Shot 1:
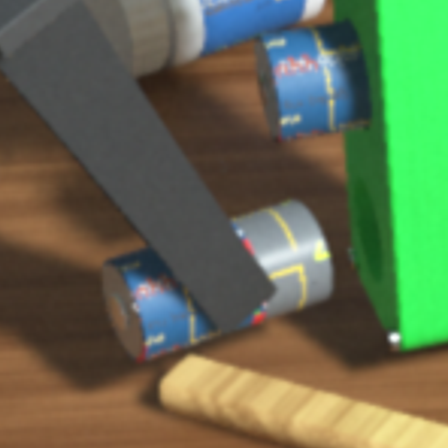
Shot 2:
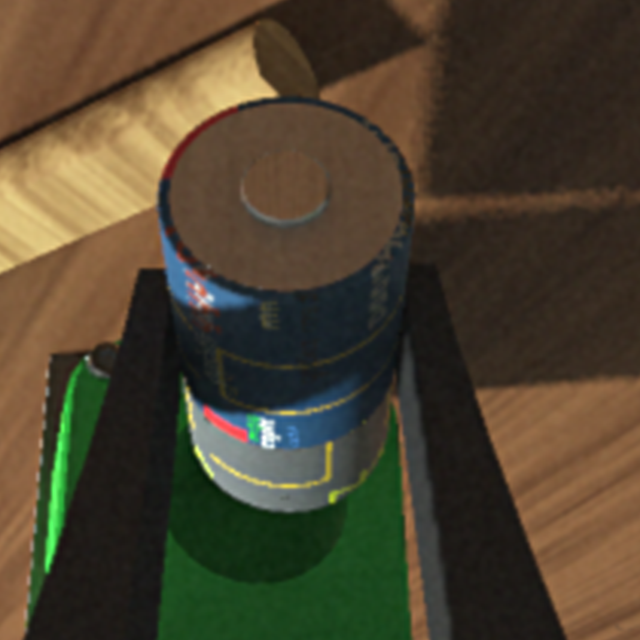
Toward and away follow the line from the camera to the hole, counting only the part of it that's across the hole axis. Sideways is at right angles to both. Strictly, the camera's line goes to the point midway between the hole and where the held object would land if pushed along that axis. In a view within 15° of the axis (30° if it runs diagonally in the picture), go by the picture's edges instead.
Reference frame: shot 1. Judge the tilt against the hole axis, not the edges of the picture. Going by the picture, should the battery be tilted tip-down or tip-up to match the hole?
tip-down

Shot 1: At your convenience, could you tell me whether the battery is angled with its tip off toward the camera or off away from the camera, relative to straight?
Away

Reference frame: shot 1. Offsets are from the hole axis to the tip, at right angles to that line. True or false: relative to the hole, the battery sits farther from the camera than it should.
True

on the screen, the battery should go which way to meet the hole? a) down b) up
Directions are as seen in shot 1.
b
